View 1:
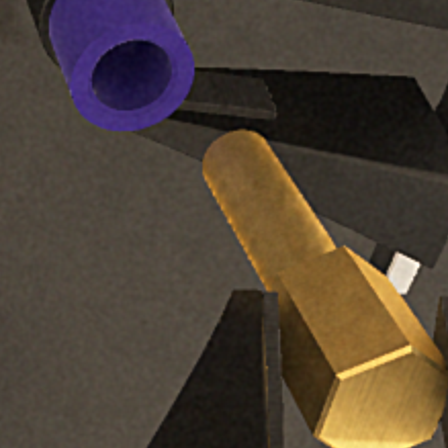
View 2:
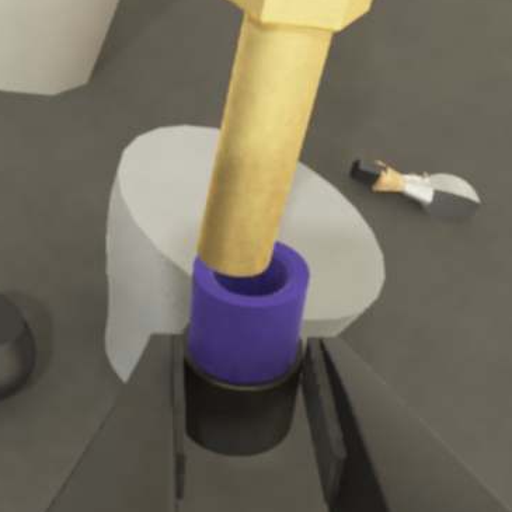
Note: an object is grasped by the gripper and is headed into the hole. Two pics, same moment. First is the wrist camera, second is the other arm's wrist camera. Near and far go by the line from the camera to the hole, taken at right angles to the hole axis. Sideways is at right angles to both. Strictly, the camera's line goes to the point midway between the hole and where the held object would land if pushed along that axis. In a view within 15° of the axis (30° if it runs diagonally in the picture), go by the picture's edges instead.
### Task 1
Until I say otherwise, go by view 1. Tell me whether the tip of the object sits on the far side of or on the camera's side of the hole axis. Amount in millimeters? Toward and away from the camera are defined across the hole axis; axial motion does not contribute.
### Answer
far side, 12 mm
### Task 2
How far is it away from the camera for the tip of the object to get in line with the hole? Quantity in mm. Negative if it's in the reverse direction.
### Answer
-12
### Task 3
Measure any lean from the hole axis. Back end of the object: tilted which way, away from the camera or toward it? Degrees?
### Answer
Toward the camera, 7°
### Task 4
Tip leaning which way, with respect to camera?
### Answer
Away from the camera.
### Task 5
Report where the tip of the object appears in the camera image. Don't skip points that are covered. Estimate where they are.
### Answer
(236, 161)
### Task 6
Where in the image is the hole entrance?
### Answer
(133, 78)
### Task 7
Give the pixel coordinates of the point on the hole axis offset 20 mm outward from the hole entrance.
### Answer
(167, 156)
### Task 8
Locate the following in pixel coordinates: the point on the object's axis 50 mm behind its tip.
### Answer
(361, 367)
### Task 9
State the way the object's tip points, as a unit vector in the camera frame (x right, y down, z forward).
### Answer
[-0.22, -0.55, 0.80]
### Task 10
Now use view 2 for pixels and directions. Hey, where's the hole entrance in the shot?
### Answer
(250, 269)
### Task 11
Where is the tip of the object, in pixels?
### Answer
(232, 254)
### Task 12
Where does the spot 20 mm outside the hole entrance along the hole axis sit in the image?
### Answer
(263, 166)
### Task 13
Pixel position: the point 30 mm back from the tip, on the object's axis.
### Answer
(280, 57)
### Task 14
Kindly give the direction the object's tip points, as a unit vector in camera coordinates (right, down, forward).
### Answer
[-0.09, 0.75, 0.65]
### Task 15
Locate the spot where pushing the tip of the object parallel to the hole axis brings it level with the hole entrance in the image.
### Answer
(225, 324)
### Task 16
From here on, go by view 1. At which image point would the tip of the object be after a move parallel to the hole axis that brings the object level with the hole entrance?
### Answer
(210, 110)
